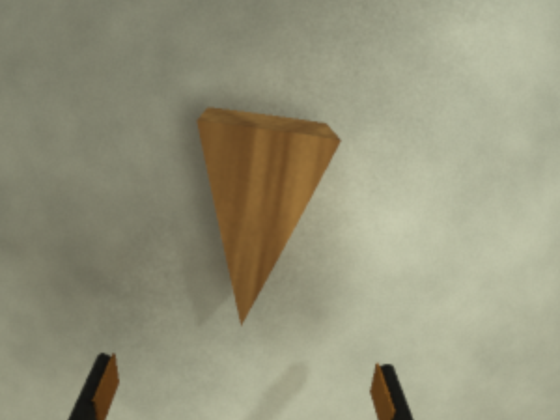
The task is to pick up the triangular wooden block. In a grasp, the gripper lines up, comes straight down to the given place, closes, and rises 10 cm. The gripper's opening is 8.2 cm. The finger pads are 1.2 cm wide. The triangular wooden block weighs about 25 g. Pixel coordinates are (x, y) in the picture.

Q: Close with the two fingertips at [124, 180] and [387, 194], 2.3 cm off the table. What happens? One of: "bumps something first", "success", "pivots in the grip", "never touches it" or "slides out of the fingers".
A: success
